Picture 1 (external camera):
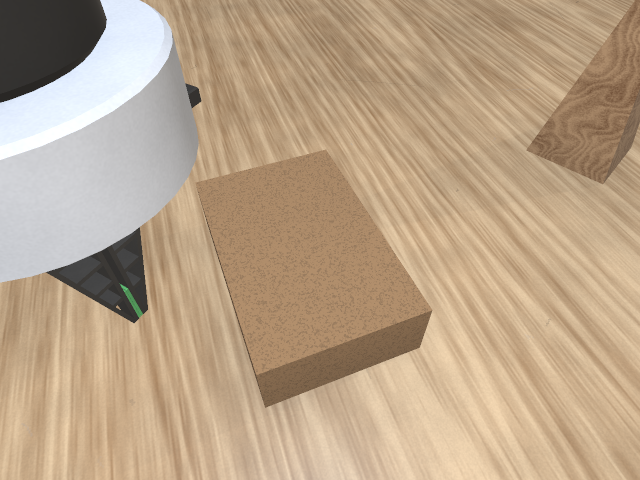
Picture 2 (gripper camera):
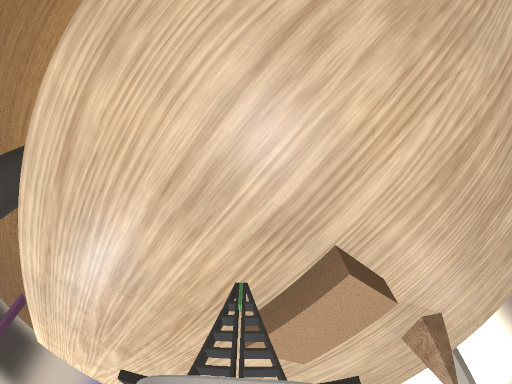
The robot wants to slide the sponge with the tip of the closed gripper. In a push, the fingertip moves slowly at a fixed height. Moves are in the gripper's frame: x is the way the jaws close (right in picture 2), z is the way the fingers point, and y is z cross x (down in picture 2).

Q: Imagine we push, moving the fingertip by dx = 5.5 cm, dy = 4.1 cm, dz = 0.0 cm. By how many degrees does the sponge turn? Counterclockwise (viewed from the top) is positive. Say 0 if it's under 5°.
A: 0
